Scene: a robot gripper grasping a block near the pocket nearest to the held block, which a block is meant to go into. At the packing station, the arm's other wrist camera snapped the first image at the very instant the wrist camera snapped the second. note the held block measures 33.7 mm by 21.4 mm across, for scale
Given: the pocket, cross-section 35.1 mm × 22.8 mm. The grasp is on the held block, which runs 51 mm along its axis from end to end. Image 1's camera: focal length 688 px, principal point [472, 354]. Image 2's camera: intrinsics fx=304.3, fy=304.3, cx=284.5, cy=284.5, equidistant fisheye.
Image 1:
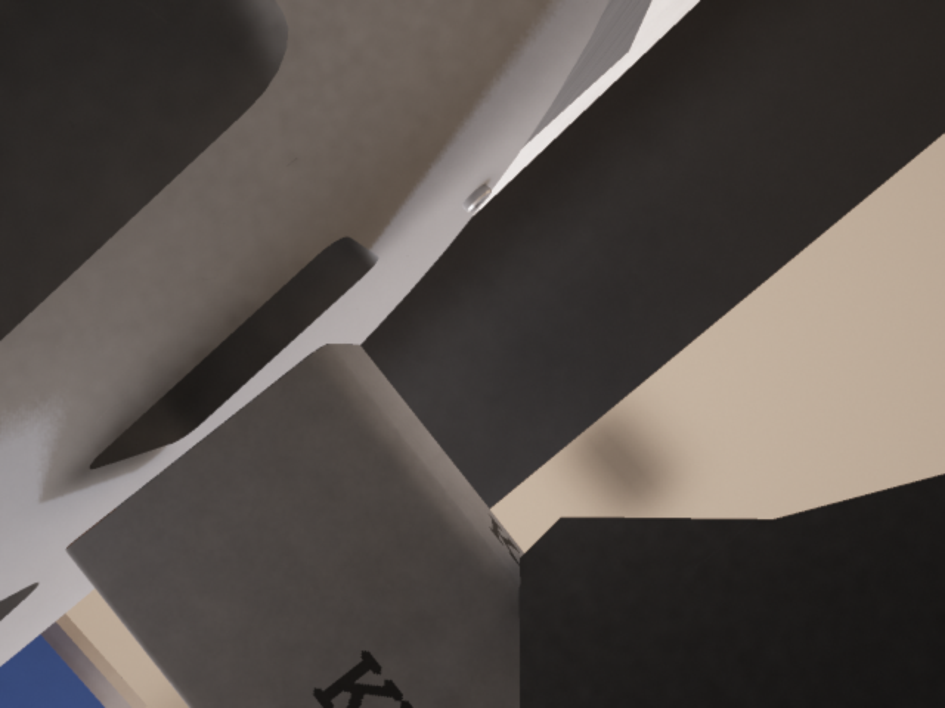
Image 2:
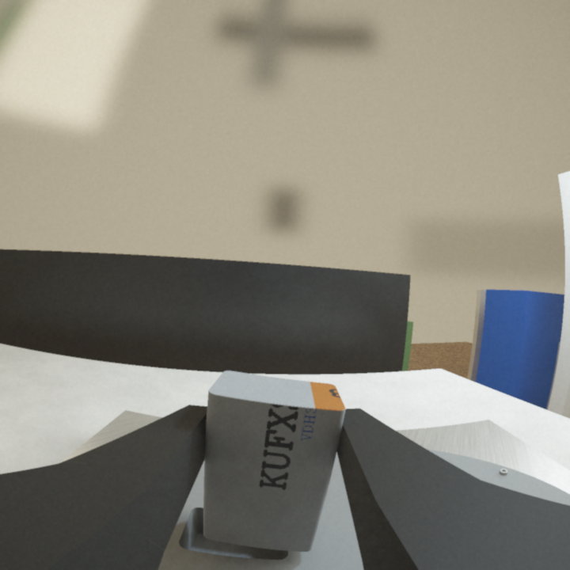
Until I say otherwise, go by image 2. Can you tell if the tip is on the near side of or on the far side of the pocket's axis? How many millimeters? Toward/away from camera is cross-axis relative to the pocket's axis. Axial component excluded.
near side, 1 mm
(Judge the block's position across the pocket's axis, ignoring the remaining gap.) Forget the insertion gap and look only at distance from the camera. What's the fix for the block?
Move it away from the camera.
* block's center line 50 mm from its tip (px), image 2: [277, 393]
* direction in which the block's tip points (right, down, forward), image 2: [-0.12, 0.99, -0.01]
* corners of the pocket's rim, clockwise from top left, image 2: [192, 506], [287, 515], [288, 560], [176, 547]
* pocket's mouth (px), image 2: [235, 532]
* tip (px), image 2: [259, 525]
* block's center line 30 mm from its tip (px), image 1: [393, 644]
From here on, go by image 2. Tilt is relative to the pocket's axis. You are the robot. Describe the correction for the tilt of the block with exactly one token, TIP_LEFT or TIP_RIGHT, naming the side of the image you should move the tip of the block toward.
TIP_RIGHT
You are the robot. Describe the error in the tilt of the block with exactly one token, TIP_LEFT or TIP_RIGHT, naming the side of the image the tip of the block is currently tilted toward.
TIP_LEFT
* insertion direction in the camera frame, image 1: [-0.67, -0.75, 0.01]
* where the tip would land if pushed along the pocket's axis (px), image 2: [259, 535]
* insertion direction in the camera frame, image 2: [-0.06, 1.00, 0.00]
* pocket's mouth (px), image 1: [250, 352]
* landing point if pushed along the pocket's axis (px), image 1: [197, 400]
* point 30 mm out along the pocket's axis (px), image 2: [235, 466]
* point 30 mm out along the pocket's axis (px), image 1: [427, 551]
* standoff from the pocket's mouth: 5 mm
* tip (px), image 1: [228, 435]
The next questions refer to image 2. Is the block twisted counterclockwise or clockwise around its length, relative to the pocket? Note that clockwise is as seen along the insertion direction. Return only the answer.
clockwise
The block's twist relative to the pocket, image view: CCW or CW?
CW
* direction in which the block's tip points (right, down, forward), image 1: [-0.62, -0.78, 0.00]
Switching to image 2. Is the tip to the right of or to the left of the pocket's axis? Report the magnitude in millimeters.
right, 8 mm
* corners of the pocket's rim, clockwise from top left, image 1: [76, 474], [342, 232], [382, 259], [184, 439]
